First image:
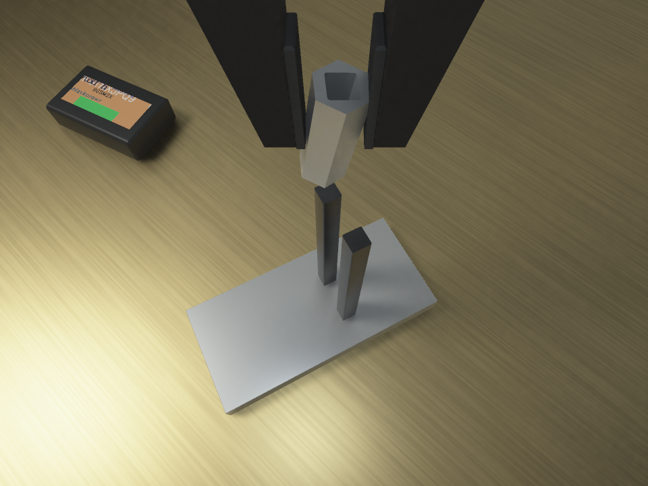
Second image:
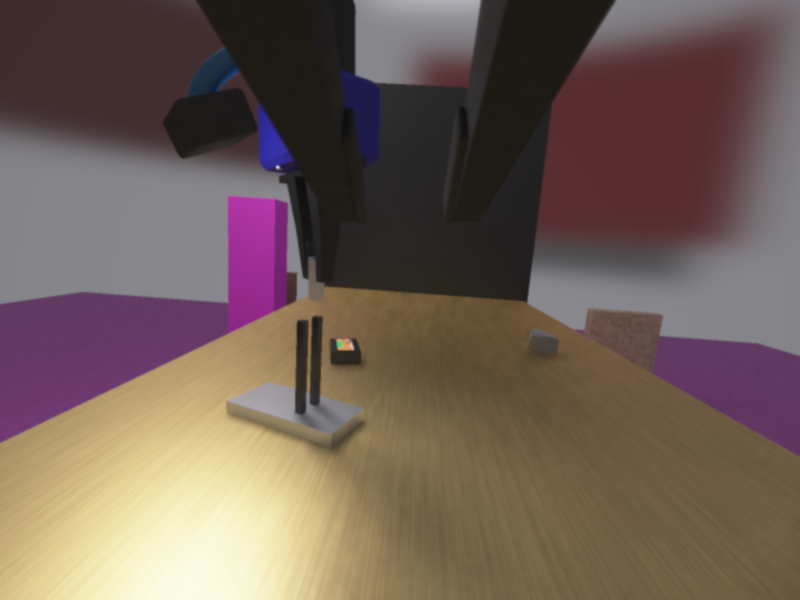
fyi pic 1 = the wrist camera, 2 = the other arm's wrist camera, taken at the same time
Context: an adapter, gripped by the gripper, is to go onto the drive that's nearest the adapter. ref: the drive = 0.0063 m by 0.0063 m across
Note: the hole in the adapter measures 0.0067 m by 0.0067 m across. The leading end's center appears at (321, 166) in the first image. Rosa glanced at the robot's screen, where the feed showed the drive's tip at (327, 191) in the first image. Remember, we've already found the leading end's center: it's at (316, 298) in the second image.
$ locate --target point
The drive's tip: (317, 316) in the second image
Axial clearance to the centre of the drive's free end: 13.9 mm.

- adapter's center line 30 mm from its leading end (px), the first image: (340, 92)
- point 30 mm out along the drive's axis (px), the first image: (328, 124)
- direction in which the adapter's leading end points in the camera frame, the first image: [-0.14, 0.34, 0.93]
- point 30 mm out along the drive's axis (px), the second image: (318, 278)
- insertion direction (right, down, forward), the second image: [-0.07, 0.99, 0.16]
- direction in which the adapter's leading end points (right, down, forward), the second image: [-0.08, 0.94, 0.32]
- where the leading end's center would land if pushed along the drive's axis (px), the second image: (315, 316)
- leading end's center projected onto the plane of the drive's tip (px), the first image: (322, 193)
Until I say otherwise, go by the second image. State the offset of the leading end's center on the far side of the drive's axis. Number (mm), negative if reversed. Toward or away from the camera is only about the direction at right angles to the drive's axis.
1.2
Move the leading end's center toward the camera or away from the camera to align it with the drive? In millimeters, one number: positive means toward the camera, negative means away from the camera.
1.2
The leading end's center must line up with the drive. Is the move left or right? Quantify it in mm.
right, 1.4 mm
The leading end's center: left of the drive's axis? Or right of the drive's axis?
left
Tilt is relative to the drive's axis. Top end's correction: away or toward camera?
away
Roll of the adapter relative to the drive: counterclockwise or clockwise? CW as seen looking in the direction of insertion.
clockwise
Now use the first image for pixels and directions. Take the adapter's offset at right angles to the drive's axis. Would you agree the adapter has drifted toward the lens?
Yes
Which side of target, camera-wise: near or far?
Near.
